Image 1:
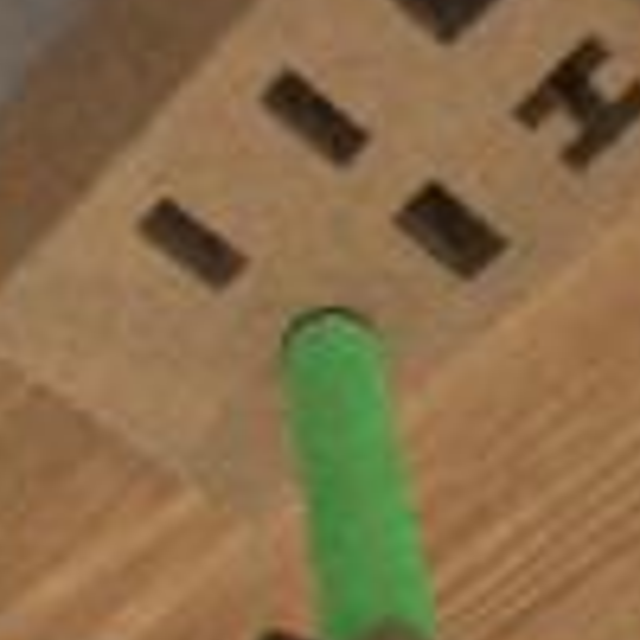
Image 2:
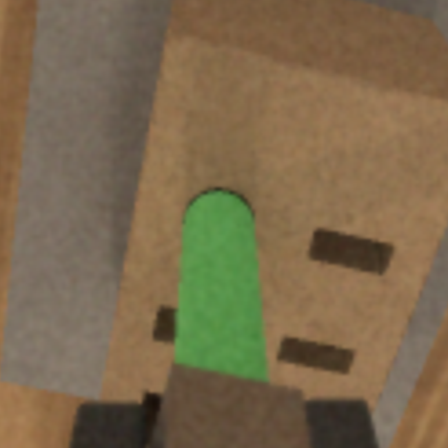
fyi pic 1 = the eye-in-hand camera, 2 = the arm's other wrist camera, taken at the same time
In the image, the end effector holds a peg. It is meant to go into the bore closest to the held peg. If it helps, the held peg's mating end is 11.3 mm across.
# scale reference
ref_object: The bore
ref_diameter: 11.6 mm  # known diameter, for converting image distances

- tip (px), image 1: [329, 354]
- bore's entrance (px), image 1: [327, 348]
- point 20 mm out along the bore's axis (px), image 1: [351, 442]
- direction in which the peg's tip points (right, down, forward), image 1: [0.00, -0.63, 0.78]
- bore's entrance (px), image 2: [219, 222]
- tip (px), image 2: [218, 226]
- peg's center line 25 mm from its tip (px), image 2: [219, 297]
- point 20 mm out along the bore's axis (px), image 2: [217, 282]
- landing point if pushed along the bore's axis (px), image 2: [218, 222]
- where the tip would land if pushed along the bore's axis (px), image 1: [327, 348]
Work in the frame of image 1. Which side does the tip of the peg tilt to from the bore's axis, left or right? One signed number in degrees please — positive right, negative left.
3
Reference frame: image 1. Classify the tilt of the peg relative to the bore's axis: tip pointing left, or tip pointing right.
right
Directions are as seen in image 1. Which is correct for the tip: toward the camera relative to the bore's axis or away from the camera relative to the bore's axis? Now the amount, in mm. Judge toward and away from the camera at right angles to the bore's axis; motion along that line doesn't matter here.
0.0 mm
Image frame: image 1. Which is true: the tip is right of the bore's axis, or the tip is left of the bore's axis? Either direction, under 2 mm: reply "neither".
neither
